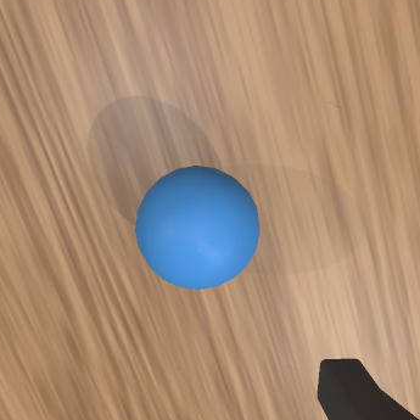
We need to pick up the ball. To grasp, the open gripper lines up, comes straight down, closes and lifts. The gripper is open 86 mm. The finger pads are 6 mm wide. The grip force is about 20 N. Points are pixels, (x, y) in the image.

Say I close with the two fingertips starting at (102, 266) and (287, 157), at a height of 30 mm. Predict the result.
It's held firmly, and lifts cleanly.
